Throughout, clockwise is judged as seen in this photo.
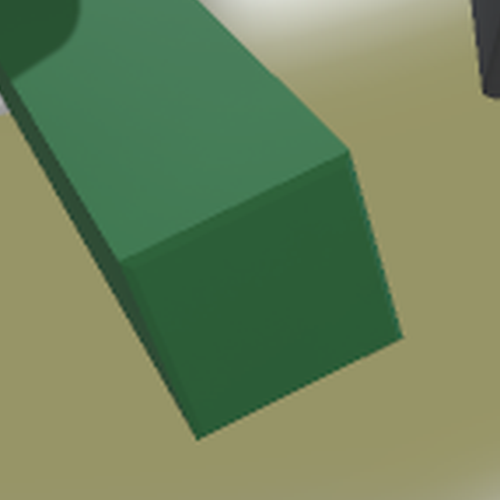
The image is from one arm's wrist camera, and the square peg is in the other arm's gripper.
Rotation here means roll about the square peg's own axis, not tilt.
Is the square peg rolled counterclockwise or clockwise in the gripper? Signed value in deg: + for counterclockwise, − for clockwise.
7
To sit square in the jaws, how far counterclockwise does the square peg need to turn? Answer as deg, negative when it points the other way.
-7
